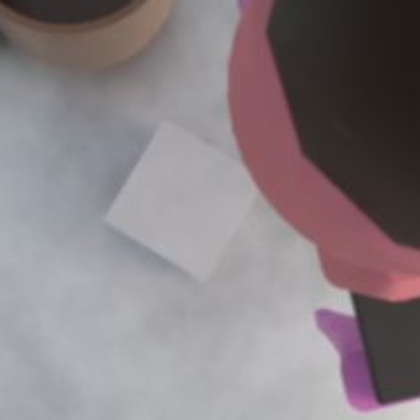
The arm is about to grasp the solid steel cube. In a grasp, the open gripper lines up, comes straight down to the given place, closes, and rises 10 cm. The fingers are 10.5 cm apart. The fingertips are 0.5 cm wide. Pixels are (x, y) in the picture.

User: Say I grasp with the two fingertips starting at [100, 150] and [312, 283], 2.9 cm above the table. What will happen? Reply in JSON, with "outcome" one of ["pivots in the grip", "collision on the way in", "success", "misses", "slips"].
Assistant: {"outcome": "success"}
